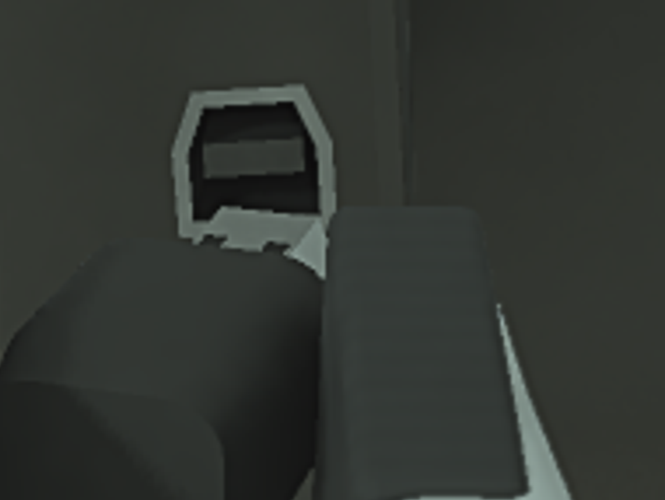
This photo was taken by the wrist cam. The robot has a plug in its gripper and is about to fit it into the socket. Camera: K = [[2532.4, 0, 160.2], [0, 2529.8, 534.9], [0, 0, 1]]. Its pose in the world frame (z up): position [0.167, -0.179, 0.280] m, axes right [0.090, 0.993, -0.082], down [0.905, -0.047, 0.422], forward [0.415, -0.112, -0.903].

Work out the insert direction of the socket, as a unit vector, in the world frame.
[0.00, 0.00, -1.00]
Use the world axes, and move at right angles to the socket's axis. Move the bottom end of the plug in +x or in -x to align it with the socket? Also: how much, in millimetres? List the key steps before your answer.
Move right ≈ -2.0 mm, along [0.22, 0.98, 0.00]
Move away from the camera ≈ -0.2 mm, along [0.98, -0.22, 0.00]
x: -2.0 × 0.22 + -0.2 × 0.98 = -0.6 mm
So: -x, 0.6 mm
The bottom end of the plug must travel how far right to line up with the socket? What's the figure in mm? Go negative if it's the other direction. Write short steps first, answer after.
Tip at x=270, y=271, socket at x=252, y=161
Gap along the axis ≈ 19.9 mm
Pushed straight in, it lands at x=283, y=169
Its miss has a component of 31.6 px right
Scale that way ≈ 15.68 px/mm
Offset = 31.6 / 15.68 = 2.0 mm
So: -2.0
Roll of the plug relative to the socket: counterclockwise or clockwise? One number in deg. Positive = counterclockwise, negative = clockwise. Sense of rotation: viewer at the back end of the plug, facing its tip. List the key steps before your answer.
Across its tip, its midline runs from x=202, y=263 to x=338, y=279
Matched to the socket, that would run from x=202, y=270 to x=338, y=272
So it's rolled about 6° clockwise
So: -6
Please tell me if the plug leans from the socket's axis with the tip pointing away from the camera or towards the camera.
towards
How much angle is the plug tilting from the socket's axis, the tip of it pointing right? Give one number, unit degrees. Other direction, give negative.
13
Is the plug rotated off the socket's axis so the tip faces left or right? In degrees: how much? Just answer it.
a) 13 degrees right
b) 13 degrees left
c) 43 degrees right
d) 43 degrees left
a
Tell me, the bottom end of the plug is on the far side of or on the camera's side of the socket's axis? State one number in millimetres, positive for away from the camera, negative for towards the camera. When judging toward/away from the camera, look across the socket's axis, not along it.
0.2
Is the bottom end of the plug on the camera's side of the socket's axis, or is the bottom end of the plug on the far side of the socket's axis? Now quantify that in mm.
far side, 0.2 mm
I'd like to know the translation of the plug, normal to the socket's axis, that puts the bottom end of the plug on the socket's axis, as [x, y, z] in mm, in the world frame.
[-0.6, -1.9, 0.0]
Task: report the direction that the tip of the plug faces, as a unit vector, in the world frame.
[-0.02, 0.23, -0.97]
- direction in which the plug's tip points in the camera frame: [0.30, -0.44, 0.85]
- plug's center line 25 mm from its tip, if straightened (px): x=247, y=442
